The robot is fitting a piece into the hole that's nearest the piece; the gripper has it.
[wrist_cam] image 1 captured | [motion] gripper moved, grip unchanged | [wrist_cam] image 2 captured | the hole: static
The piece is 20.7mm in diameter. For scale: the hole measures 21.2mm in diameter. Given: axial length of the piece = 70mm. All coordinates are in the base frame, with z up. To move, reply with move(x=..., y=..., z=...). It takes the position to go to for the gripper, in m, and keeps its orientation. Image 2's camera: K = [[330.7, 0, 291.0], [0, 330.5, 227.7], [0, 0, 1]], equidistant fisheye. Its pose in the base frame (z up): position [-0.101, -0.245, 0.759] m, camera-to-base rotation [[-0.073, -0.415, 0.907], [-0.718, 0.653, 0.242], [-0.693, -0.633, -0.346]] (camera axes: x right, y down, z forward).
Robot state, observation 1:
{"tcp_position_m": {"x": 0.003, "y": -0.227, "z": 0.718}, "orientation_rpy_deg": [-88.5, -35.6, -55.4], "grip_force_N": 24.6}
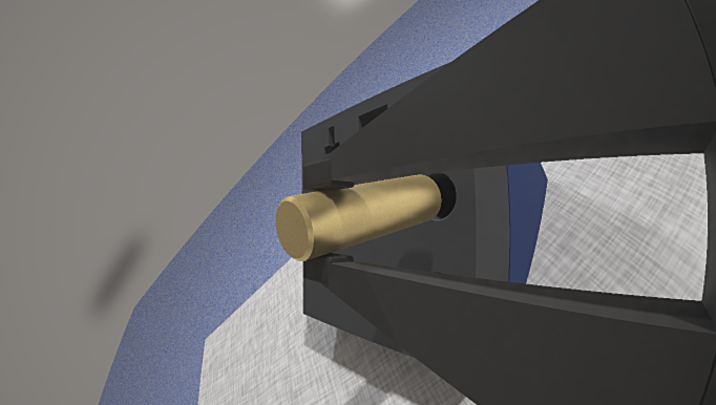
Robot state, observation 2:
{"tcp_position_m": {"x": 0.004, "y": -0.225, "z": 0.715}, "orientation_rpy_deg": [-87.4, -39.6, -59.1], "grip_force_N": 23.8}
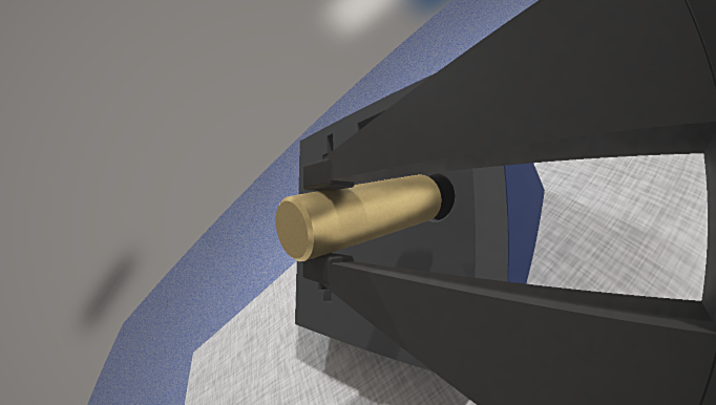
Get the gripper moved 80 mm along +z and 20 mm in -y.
move(x=0.004, y=-0.245, z=0.795)
